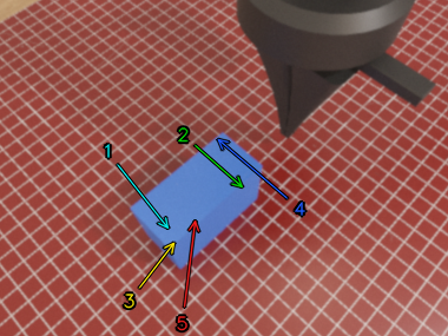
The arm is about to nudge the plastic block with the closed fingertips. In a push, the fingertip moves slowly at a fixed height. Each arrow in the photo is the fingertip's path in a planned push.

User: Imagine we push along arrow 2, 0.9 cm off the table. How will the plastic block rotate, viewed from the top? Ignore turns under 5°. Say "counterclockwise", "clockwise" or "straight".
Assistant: clockwise
